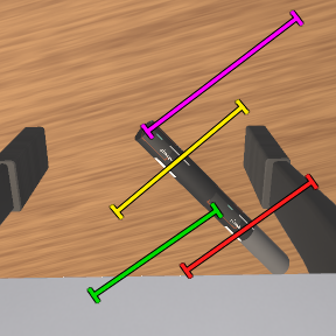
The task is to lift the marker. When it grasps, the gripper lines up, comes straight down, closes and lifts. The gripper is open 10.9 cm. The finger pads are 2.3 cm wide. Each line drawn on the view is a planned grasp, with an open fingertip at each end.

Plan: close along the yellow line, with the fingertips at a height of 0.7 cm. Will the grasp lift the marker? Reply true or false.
true
